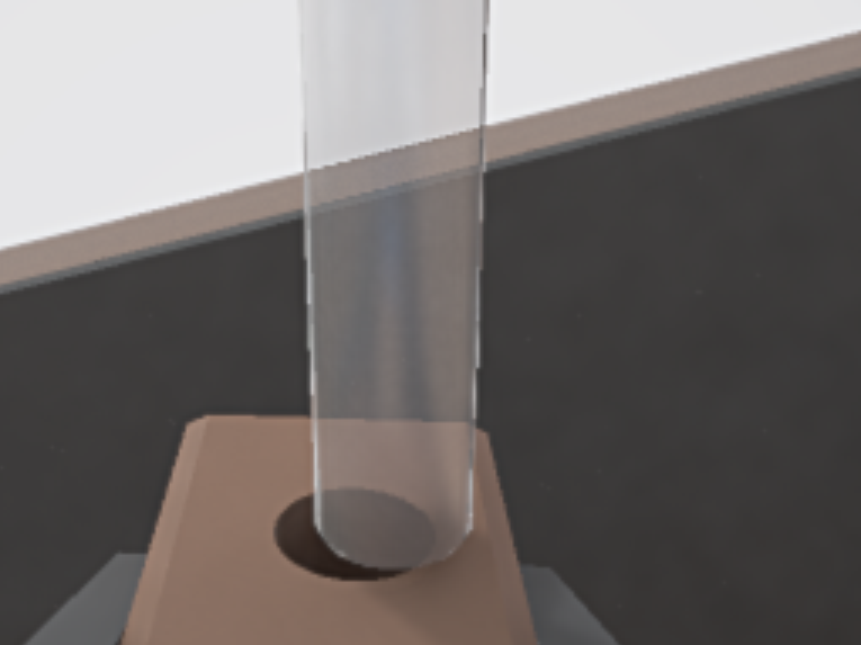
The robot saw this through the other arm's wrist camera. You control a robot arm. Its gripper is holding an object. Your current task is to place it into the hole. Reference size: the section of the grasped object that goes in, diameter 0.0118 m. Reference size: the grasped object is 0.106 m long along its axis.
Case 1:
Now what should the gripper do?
Swing the object's back end 3° right and 3° closer to the camera, pivoting on its tip. Move the object 3 mm left. Then push it straight in.
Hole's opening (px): (354, 531)
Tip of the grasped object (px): (393, 531)
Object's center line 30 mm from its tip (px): (392, 132)
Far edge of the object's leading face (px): (394, 496)
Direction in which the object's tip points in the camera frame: [0.03, 0.91, 0.40]
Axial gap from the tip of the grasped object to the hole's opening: 1 mm
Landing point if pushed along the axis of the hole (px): (393, 536)
